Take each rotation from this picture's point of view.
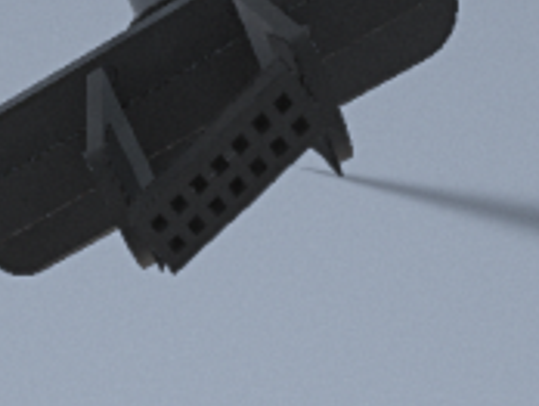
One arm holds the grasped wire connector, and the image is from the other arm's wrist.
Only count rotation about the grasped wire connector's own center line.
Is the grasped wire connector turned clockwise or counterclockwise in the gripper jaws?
Counterclockwise
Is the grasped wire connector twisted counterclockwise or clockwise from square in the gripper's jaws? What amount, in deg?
Counterclockwise, 15°
